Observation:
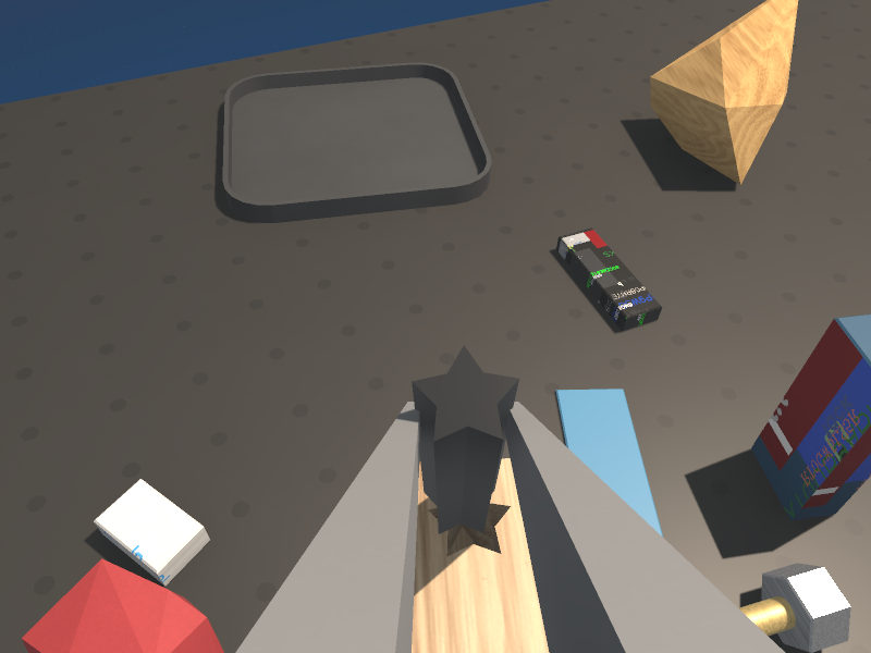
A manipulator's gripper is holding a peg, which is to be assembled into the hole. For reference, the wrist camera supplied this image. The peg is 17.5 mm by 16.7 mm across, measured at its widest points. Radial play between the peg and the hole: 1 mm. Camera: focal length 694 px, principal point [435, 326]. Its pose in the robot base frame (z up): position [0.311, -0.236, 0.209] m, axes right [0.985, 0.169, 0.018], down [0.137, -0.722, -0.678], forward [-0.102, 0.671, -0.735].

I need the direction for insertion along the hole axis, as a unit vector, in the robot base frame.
[0.00, 0.00, -1.00]
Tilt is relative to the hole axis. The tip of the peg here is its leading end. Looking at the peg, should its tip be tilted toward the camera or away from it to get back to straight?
toward
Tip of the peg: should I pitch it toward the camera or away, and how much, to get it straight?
Toward, 14°
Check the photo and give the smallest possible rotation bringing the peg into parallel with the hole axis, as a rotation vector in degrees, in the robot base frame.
[-14, -1, 0]
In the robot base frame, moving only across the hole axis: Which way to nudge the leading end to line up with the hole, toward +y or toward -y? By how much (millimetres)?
1.8 mm -y
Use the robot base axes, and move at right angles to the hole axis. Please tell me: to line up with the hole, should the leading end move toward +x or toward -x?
+x
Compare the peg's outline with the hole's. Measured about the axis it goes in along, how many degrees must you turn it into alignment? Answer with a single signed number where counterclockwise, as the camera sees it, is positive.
+2 degrees
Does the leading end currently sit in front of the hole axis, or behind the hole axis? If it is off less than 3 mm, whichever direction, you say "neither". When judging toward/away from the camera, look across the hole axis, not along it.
neither
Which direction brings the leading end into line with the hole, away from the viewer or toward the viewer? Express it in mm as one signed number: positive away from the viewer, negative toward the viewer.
-1.9
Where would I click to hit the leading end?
[459, 502]
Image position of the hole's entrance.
[470, 520]
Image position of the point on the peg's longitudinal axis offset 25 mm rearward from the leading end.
[461, 473]
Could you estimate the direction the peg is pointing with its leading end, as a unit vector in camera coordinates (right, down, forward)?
[0.01, 0.48, 0.88]
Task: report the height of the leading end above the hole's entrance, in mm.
4.8
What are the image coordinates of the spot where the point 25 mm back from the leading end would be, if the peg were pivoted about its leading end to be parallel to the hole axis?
[464, 447]
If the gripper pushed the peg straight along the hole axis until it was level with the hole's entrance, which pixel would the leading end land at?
[458, 512]
